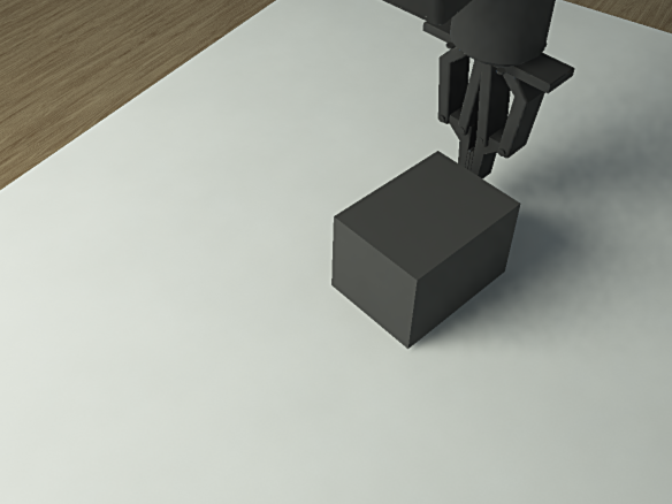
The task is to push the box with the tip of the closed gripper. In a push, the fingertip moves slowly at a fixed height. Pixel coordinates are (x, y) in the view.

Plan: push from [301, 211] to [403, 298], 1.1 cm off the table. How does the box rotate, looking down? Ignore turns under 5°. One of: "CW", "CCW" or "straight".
CCW
